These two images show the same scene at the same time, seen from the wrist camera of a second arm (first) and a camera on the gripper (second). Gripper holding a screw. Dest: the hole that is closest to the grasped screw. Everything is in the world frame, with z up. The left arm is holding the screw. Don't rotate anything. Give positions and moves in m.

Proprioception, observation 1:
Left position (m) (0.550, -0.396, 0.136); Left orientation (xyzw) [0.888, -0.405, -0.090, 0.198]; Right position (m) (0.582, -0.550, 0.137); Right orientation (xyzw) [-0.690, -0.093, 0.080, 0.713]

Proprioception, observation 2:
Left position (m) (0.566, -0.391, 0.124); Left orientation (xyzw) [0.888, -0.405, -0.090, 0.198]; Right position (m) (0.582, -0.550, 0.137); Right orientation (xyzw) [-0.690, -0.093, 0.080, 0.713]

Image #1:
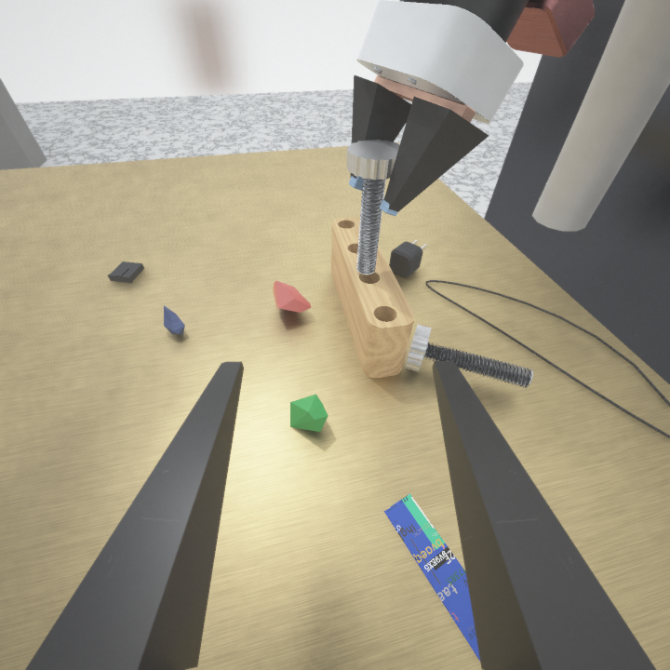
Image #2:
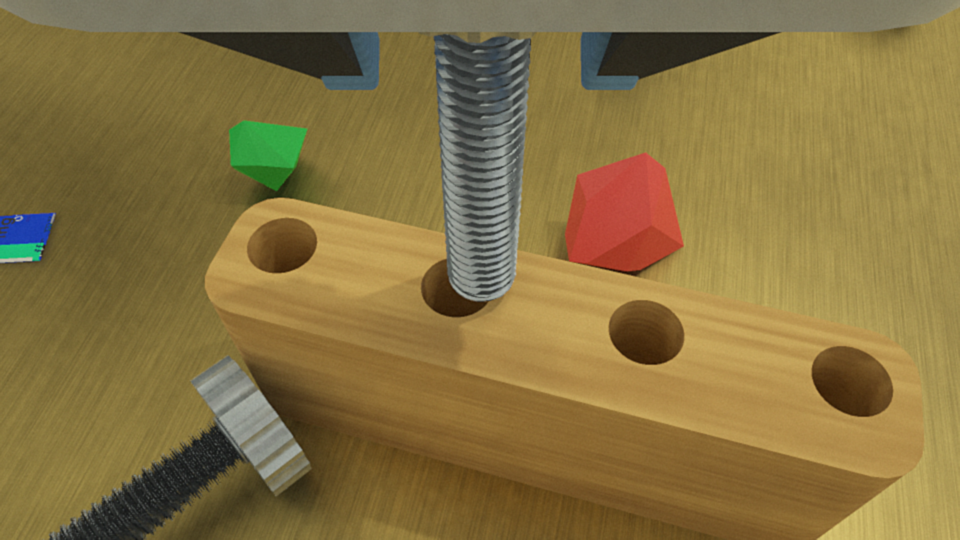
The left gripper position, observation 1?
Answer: (0.550, -0.396, 0.136)

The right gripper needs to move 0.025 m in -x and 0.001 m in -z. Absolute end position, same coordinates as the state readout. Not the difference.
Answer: (0.557, -0.550, 0.136)
